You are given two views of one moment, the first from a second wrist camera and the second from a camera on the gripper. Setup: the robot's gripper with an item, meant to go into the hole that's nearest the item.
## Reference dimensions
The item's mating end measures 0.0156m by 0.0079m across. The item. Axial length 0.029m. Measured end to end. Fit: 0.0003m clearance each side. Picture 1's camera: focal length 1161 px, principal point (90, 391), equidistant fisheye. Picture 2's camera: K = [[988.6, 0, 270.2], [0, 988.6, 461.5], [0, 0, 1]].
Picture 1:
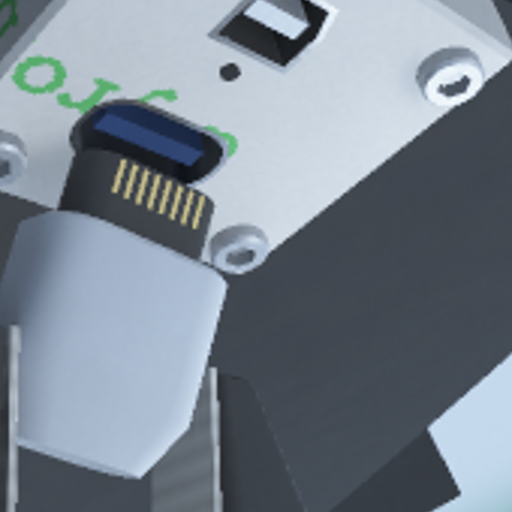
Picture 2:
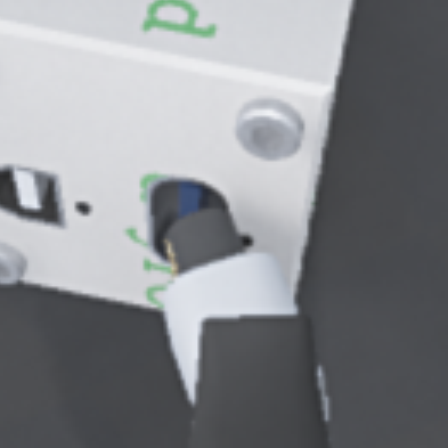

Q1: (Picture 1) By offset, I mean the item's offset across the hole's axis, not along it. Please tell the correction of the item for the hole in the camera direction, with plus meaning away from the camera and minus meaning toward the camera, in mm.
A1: -2.0 mm

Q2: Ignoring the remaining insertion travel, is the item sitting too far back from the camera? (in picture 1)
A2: Yes.

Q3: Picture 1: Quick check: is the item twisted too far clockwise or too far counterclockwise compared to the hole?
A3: counterclockwise

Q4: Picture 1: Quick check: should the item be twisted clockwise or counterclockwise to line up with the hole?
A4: clockwise

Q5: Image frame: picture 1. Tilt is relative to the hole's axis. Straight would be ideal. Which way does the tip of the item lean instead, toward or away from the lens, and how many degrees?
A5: Toward the lens, 18.4°

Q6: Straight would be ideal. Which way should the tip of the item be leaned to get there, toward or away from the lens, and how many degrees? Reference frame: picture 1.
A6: Away from the lens, 18.4°

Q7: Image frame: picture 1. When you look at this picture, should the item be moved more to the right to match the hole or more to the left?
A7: right

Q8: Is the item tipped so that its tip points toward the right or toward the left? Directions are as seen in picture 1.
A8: Its tip points toward the right.

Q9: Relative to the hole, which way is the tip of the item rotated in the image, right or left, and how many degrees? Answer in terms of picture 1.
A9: Right, 24.7 degrees
